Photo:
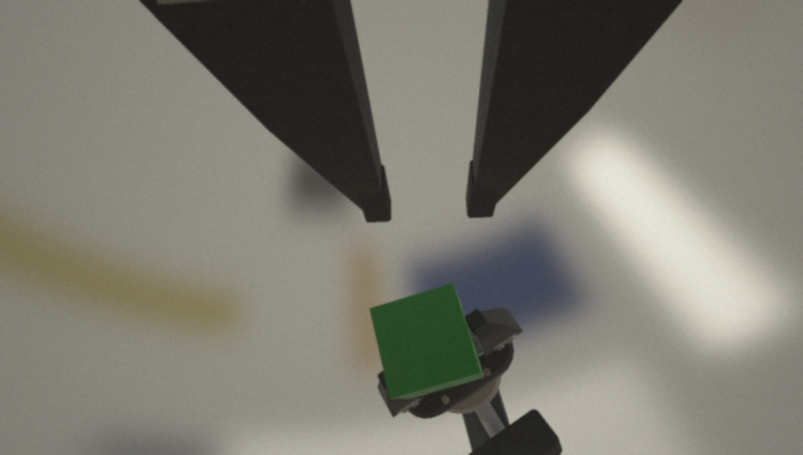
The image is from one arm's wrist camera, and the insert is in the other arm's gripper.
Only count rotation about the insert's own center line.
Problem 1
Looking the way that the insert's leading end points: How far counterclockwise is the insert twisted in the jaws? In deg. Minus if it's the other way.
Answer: +17
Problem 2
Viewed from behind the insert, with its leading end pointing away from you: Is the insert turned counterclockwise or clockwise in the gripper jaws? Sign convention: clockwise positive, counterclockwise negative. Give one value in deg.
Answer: -17
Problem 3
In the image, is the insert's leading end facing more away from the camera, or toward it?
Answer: Toward
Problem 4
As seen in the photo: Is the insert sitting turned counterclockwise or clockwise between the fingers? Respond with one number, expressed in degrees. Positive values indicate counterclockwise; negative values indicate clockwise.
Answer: -17
